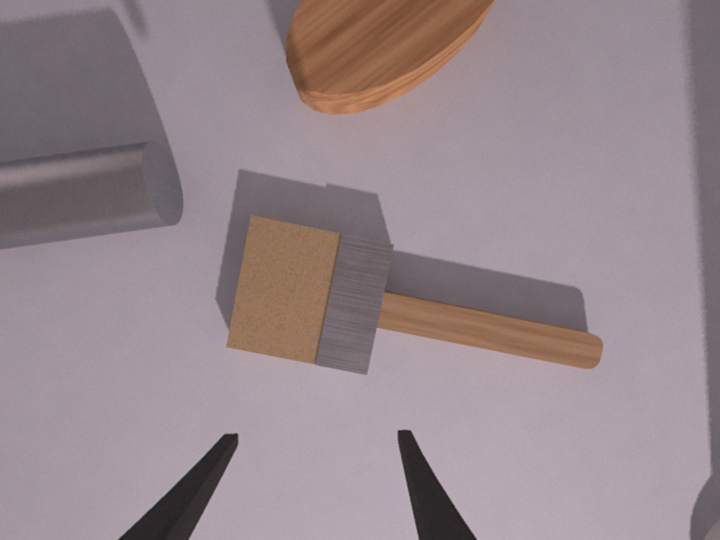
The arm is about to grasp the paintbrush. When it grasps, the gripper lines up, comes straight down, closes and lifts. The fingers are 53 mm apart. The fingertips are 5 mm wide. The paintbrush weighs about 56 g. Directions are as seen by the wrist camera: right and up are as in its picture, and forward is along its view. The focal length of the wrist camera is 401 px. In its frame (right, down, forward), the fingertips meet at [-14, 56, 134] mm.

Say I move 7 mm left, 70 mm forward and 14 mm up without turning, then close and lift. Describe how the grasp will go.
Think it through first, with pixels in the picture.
Open fingertips: [265, 353] and [369, 351]
Their height above the table: 7 mm
Way in: a finger hits the paintbrush at [371, 350].
Answer: A finger hits the paintbrush on the way in.

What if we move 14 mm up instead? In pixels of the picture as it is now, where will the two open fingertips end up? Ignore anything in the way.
[238, 397] and [397, 393]

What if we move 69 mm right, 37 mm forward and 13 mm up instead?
[427, 370] and [551, 368]
